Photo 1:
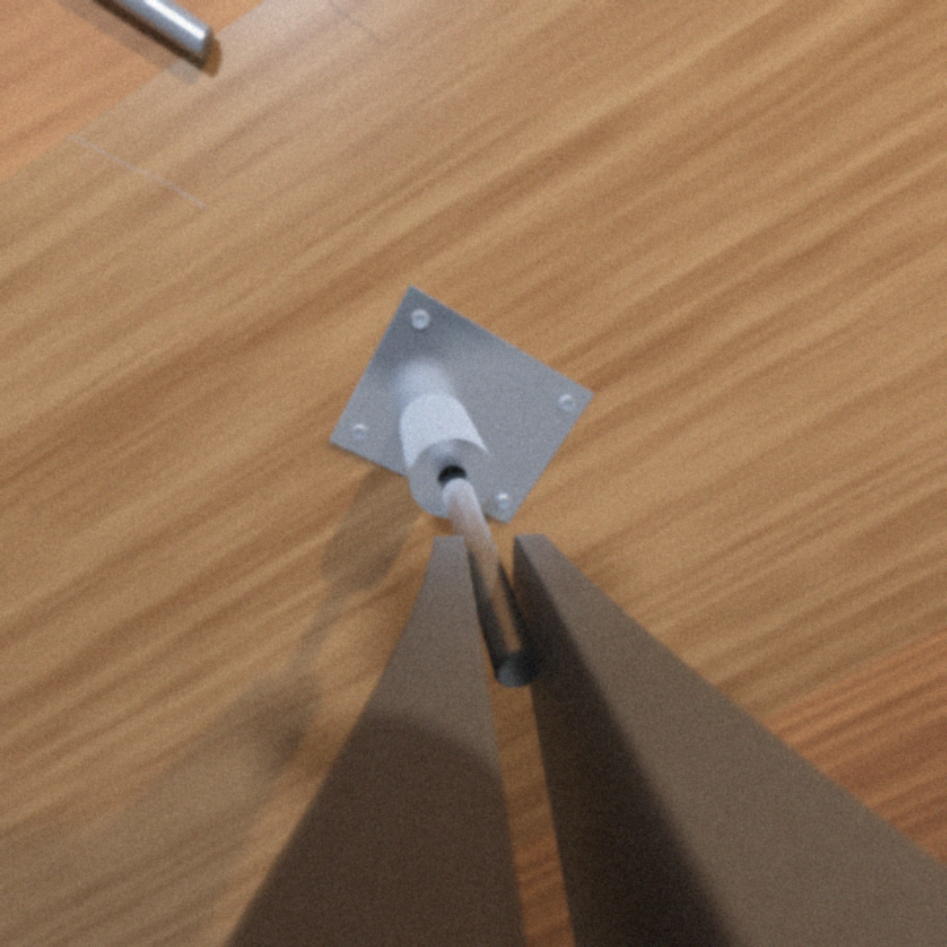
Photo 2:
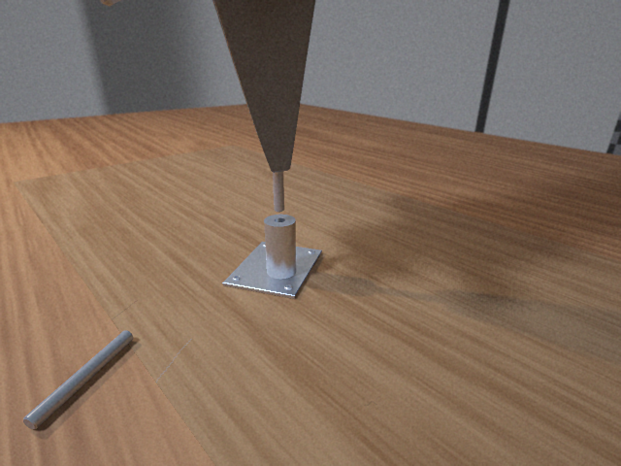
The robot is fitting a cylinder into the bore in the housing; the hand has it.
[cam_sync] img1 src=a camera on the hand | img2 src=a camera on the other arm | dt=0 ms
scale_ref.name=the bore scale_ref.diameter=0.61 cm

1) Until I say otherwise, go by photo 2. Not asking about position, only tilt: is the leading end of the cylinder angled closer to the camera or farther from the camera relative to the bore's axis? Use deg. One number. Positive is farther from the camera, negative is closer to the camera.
0
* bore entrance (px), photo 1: (452, 479)
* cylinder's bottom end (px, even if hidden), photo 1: (457, 491)
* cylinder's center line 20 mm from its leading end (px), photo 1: (476, 546)
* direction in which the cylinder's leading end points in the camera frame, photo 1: [-0.15, -0.41, 0.90]
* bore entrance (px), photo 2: (279, 220)
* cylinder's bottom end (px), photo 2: (279, 210)
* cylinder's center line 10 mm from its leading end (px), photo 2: (278, 192)
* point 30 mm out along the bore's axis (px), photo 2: (278, 165)
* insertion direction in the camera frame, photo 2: [-0.01, 0.90, 0.44]
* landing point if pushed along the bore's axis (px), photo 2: (279, 220)
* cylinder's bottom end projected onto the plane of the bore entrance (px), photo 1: (453, 478)
